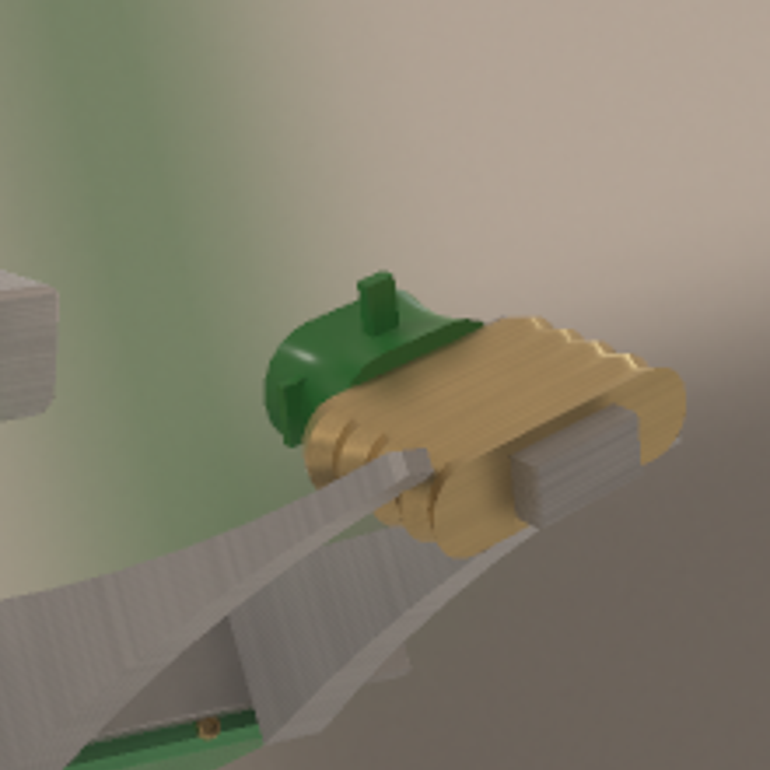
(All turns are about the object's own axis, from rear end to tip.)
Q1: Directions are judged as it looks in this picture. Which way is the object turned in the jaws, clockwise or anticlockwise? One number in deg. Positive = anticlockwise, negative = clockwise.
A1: 17
